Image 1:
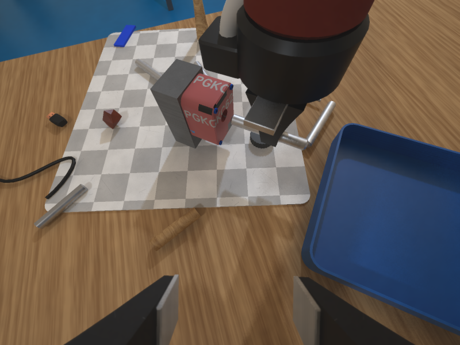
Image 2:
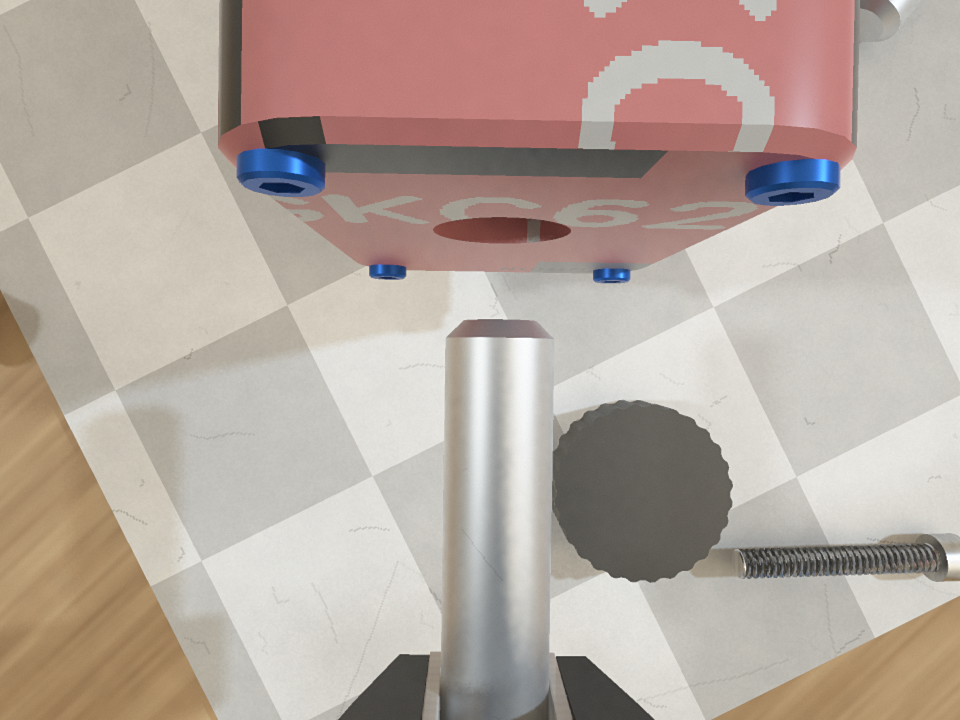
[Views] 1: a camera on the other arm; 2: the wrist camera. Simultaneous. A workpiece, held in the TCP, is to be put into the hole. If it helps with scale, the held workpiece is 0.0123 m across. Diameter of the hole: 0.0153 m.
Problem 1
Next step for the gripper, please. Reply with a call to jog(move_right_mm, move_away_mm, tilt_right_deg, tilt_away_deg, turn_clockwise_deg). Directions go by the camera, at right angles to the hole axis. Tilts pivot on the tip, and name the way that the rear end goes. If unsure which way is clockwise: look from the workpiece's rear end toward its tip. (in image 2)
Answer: jog(0.0, -1.0, 0, 0, 0)
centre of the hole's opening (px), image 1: [224, 115]
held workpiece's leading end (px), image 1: [232, 118]
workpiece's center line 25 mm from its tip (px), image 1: [252, 126]
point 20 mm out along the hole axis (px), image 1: [240, 121]
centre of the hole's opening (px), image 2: [501, 231]
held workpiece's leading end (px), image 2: [500, 320]
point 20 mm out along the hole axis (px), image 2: [498, 411]
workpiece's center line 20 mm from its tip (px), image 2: [497, 496]
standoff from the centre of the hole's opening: 0.99 cm
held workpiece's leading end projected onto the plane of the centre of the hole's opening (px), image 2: [501, 233]
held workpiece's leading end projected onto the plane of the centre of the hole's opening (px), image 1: [224, 116]

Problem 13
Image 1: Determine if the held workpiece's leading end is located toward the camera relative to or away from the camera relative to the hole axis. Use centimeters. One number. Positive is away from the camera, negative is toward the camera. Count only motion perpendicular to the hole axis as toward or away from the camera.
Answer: 0.08

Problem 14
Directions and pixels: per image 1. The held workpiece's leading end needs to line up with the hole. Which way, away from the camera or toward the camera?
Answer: toward
